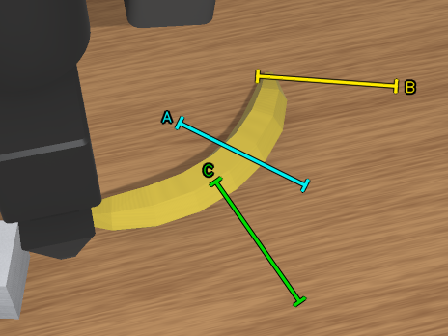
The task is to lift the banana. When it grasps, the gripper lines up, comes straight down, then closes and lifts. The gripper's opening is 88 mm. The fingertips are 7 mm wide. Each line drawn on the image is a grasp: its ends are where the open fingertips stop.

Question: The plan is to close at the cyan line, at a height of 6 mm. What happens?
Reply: It's held firmly, and lifts cleanly.
